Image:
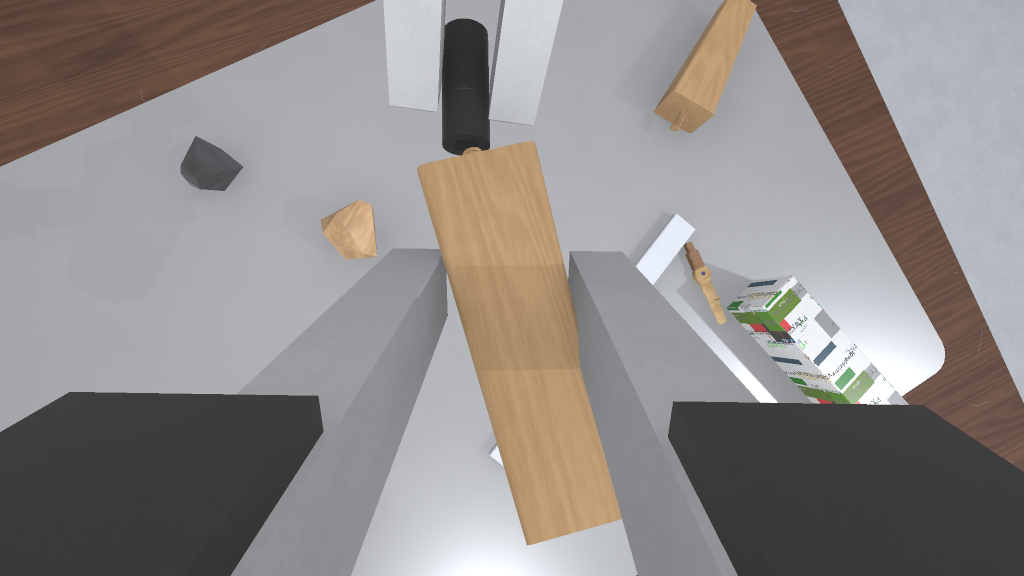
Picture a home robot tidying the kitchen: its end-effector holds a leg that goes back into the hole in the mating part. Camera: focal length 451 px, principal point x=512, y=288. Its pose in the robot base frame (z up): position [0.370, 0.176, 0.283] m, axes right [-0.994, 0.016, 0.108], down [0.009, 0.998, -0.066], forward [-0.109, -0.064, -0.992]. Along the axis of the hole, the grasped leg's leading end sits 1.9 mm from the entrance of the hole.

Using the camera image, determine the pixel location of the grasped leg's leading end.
x=472, y=153

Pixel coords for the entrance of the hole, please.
x=466, y=145

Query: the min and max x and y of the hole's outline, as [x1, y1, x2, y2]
[452, 139, 479, 151]

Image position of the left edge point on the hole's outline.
x=452, y=145

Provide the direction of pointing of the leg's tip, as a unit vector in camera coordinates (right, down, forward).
[-0.24, -0.89, 0.38]

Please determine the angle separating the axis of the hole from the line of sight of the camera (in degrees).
64.2

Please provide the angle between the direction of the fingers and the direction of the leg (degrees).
50.1

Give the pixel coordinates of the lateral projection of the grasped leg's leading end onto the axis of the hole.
x=466, y=152

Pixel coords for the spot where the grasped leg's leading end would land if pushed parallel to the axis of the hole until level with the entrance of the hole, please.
x=472, y=147

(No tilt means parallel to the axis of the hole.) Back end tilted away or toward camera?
toward

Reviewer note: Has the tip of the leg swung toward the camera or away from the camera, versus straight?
The tip has swung 15.4° away from the camera.

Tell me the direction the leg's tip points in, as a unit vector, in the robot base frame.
[0.19, -0.92, -0.34]

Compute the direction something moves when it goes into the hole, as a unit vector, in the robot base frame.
[0.00, -1.00, -0.08]

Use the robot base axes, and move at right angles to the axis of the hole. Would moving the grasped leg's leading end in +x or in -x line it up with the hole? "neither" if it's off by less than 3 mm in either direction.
neither

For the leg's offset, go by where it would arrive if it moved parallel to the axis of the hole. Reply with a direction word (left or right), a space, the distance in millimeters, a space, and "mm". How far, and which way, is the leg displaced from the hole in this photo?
right 1.6 mm

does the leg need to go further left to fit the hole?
yes

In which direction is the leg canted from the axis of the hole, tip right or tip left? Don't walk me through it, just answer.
left

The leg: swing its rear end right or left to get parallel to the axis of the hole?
left

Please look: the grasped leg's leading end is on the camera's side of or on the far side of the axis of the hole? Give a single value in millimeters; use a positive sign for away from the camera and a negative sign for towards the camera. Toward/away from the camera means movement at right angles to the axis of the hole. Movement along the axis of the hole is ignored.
0.8

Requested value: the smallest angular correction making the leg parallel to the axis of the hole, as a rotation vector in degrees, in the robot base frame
[-15, 1, -11]
